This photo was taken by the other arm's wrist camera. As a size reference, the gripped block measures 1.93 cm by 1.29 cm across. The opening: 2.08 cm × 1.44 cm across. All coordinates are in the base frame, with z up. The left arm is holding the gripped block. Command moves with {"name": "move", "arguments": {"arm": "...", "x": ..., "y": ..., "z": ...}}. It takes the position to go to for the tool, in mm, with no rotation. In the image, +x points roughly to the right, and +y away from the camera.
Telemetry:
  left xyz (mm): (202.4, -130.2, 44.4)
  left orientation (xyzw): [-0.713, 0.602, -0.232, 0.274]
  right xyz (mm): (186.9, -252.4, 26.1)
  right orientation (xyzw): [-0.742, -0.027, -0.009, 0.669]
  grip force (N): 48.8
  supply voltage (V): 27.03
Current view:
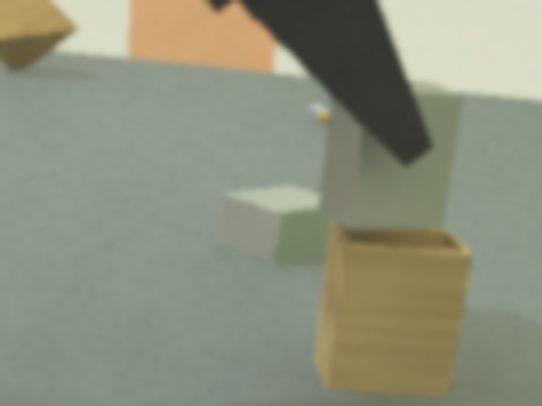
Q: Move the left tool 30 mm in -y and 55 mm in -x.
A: {"name": "move", "arguments": {"arm": "left", "x": 147.4, "y": -160.2, "z": 44.4}}
